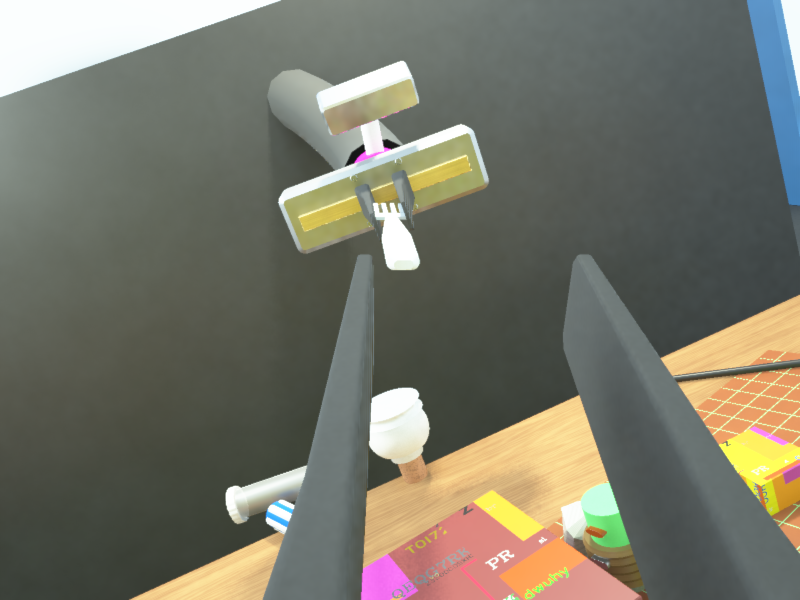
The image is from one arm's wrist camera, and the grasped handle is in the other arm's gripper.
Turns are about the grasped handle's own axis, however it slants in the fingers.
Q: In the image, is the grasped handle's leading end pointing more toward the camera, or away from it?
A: Toward

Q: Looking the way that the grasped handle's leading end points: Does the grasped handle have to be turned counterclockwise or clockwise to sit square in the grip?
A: Clockwise

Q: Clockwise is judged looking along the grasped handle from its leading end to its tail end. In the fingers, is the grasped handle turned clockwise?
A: Yes

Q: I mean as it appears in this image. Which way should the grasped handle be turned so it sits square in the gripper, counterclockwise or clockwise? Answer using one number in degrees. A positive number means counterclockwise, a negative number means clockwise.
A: 20

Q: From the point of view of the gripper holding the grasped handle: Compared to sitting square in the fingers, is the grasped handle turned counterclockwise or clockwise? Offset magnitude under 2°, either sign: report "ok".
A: Counterclockwise
